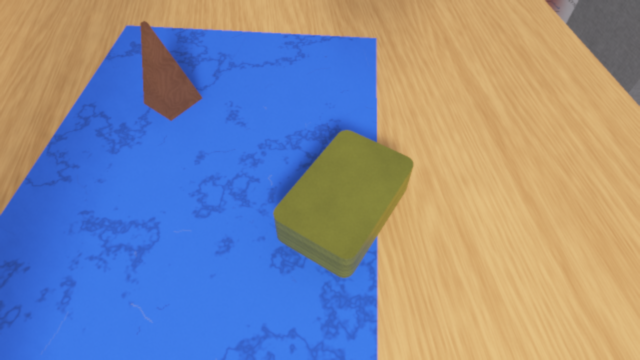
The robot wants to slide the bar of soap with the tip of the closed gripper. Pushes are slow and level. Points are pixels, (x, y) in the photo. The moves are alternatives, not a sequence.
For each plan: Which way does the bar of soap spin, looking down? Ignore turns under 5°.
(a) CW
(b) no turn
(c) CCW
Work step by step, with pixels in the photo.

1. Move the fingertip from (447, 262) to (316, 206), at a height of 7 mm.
Center of mass: (345, 198)
Looking along the push, its line passes 11 mm left of the center of mass.
Pushing on the left turns it clockwise.
Answer: a

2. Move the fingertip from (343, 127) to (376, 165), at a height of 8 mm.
Center of mass: (345, 198)
Looking along the push, its line passes 37 mm left of the center of mass.
Pushing on the left turns it clockwise.
Answer: a

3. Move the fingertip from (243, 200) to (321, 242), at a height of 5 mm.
Center of mass: (345, 198)
Looking along the push, its line passes 32 mm right of the center of mass.
Pushing on the right turns it counterclockwise.
Answer: c

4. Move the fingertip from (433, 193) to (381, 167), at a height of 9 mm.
Center of mass: (345, 198)
Looking along the push, its line passes 38 mm right of the center of mass.
Pushing on the right turns it counterclockwise.
Answer: c

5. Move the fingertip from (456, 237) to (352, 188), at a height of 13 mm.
Center of mass: (345, 198)
Looking along the push, its line passes 9 mm right of the center of mass.
Pushing on the right turns it counterclockwise.
Answer: c

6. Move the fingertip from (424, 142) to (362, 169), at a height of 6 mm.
Center of mass: (345, 198)
Looking along the push, its line passes 19 mm right of the center of mass.
Pushing on the right turns it counterclockwise.
Answer: c
